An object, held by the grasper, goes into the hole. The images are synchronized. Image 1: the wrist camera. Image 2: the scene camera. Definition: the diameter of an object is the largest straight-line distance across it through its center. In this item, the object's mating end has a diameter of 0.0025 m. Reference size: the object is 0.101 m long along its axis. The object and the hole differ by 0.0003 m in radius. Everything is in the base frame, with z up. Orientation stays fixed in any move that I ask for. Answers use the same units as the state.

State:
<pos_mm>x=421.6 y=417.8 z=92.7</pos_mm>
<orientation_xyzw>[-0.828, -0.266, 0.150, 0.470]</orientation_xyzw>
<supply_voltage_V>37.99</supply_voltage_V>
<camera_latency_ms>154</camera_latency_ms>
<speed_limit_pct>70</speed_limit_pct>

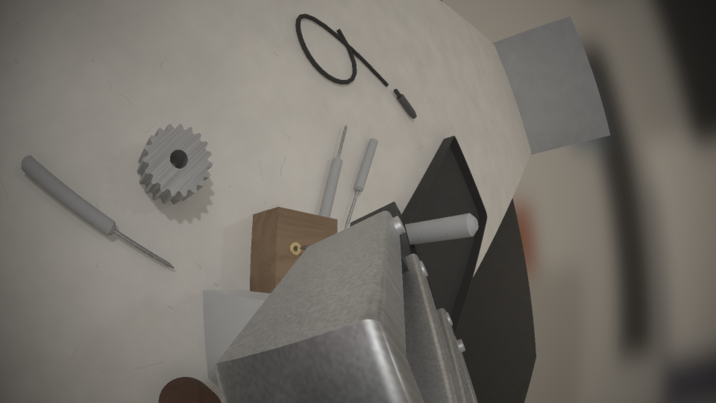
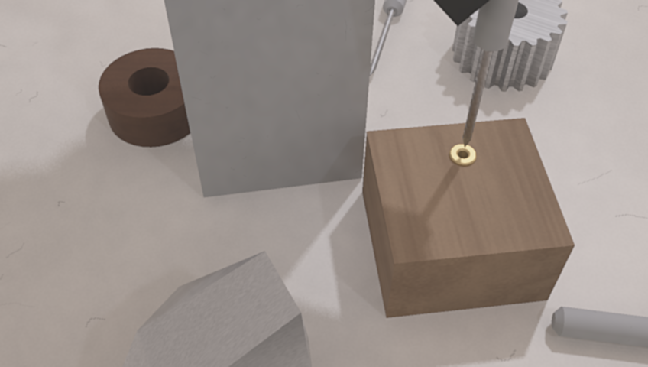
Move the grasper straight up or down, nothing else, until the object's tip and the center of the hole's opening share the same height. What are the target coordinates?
x=421.6 y=417.8 z=89.8
